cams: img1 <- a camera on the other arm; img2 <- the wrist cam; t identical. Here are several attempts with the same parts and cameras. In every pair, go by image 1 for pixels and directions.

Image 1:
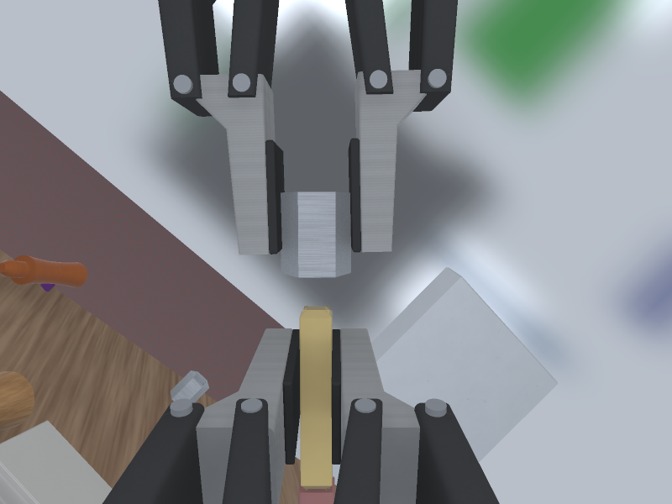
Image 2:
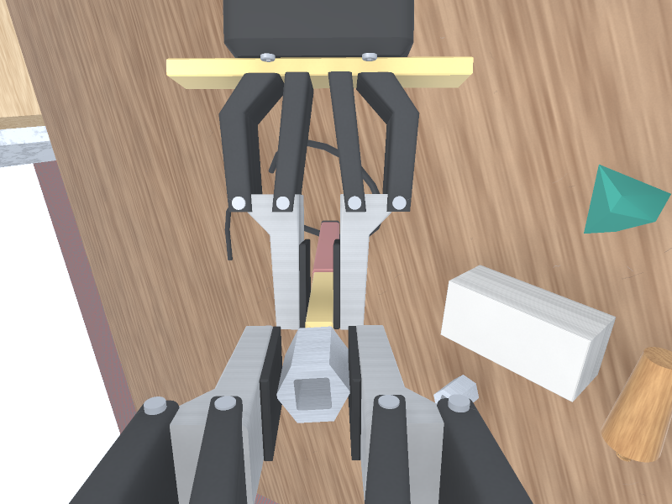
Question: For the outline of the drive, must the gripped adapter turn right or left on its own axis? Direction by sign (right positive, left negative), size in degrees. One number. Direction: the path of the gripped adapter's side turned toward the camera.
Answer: -4
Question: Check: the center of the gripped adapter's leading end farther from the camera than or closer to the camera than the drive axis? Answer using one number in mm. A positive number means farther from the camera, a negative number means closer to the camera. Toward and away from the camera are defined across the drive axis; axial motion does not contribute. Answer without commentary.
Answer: 0.2
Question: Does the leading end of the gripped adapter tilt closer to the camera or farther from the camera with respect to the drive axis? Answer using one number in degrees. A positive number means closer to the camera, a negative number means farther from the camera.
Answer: 0

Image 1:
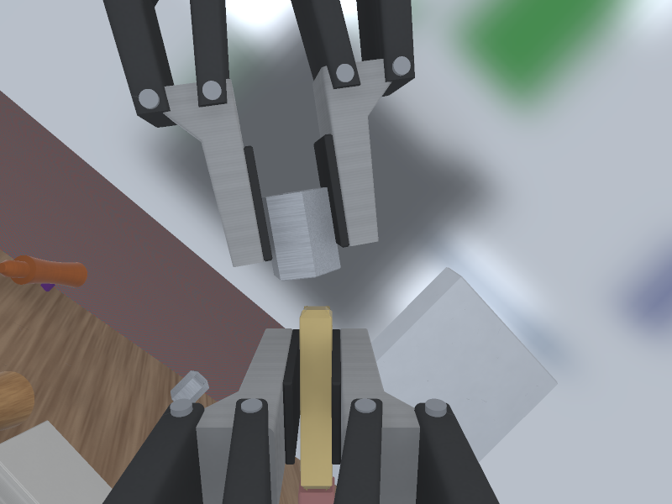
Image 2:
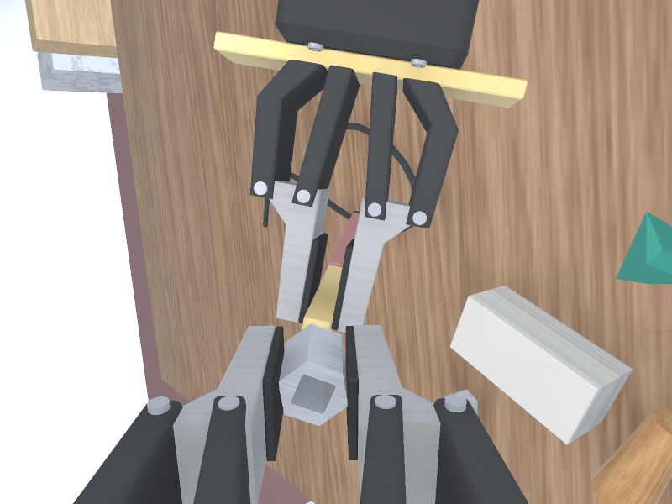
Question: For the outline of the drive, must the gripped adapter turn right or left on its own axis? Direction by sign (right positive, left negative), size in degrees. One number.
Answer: 13
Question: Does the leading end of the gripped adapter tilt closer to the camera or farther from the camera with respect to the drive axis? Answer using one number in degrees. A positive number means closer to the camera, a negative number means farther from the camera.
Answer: -3

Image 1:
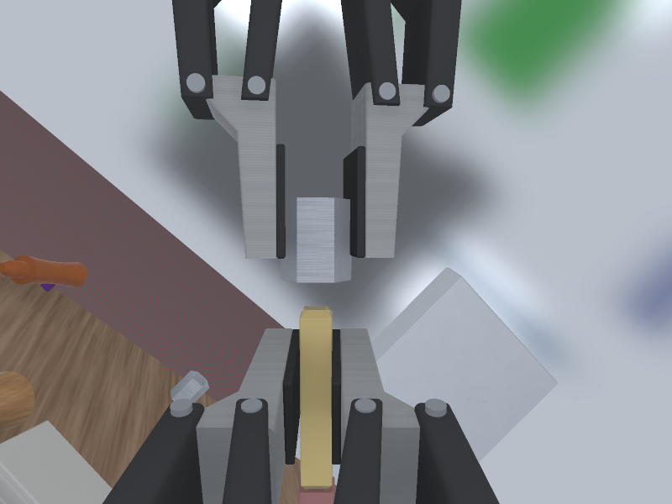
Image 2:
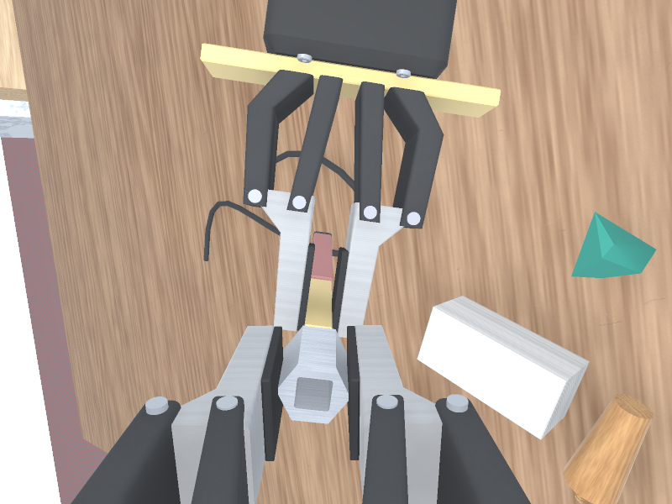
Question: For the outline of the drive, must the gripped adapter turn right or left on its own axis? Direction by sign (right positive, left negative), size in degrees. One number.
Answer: -1
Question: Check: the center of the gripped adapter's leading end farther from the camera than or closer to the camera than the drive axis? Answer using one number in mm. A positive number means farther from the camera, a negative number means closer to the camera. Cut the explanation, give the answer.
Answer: 0.0
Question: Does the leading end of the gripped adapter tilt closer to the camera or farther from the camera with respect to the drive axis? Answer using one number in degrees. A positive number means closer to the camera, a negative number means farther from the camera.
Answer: 3

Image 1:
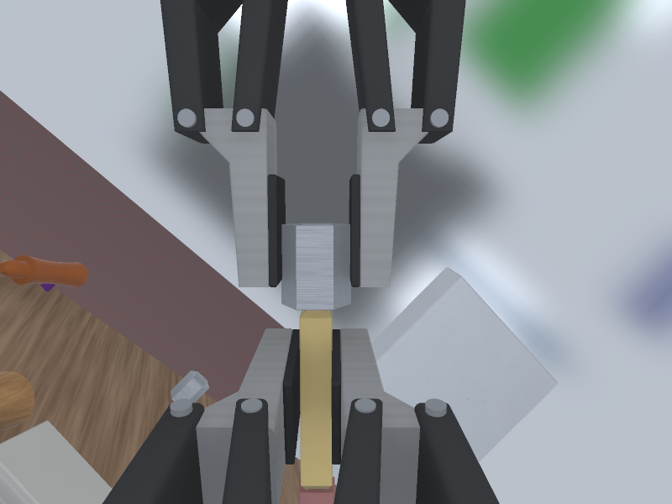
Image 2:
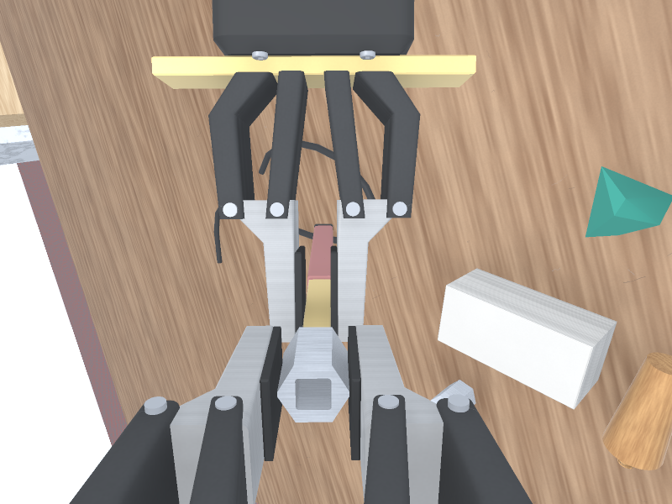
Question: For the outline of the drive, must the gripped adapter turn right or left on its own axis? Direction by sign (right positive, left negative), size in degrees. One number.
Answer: 0
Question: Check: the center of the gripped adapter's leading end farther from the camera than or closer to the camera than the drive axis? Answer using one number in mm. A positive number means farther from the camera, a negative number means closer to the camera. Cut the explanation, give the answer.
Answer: 0.0
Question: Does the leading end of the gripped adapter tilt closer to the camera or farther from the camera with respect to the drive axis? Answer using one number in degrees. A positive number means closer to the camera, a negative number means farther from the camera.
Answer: 0

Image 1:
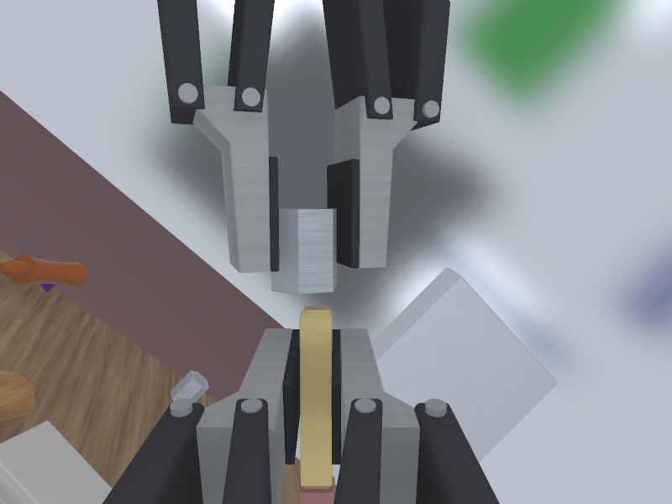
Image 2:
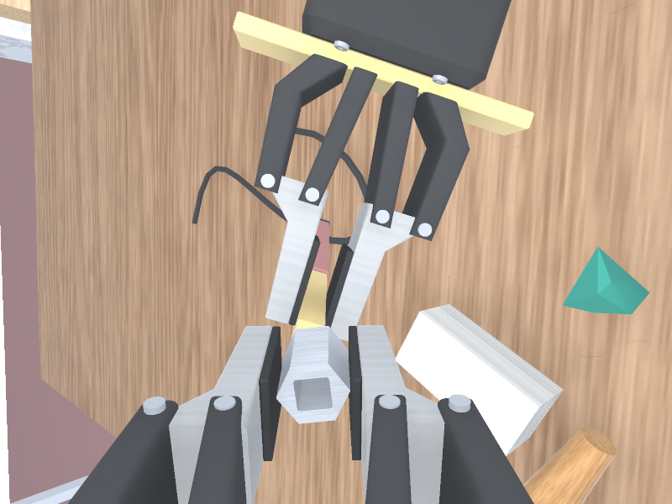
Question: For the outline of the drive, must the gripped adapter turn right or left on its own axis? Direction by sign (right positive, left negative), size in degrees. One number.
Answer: -24
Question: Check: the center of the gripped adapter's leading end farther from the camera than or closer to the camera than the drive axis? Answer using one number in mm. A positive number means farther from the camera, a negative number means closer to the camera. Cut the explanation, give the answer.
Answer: 1.5
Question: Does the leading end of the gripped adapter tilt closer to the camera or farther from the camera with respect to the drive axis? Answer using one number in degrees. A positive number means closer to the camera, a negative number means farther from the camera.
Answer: 0

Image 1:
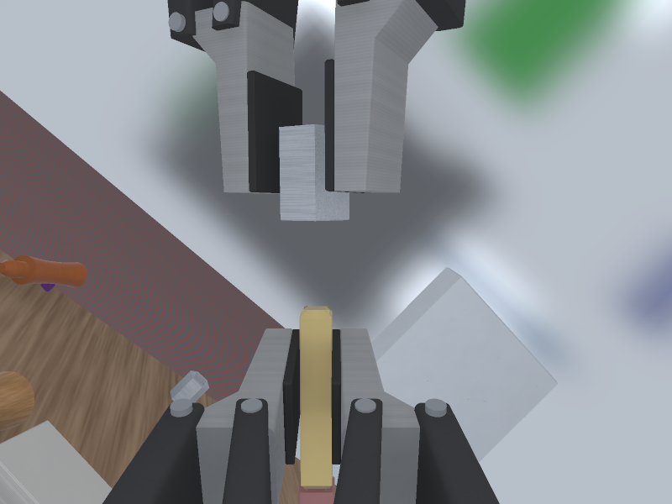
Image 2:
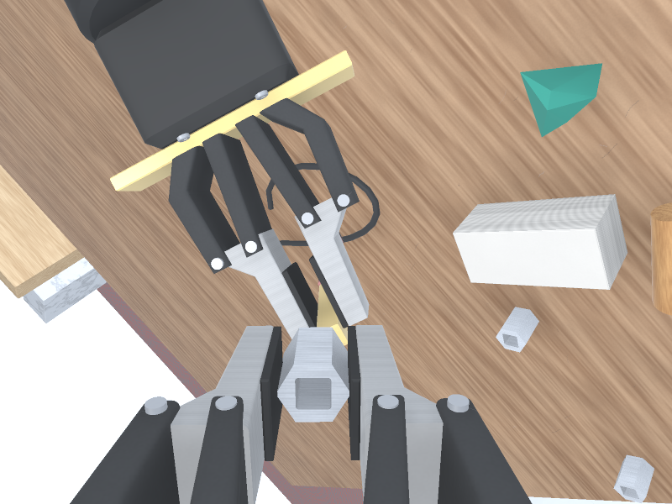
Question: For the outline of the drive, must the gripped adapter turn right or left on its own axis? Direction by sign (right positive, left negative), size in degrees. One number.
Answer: 27
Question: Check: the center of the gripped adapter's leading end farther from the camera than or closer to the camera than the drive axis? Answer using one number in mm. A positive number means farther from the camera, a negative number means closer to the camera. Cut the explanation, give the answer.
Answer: -11.0
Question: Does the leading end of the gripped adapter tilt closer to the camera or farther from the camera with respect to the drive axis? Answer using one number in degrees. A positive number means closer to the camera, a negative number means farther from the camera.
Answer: -1
